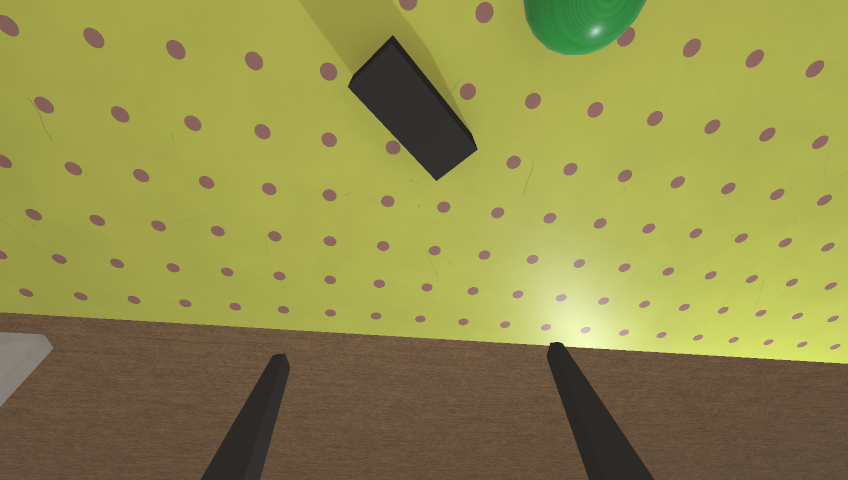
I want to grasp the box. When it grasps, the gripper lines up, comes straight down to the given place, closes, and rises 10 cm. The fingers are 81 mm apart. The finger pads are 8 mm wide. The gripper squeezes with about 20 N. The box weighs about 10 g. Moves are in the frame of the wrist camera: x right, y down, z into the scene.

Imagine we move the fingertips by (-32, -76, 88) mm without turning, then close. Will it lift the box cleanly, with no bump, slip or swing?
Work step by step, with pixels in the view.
Open fingertips: (289, 168) and (437, 164)
Their height above the table: 14 mm
Way in: a finger hits the box at (438, 164).
Answer: No.

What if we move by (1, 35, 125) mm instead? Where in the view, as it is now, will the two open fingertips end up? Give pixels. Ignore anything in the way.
(360, 351) and (485, 345)

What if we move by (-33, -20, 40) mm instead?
(244, 281) and (439, 273)

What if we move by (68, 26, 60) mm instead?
(479, 374) and (649, 367)

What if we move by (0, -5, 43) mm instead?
(324, 315) and (514, 308)
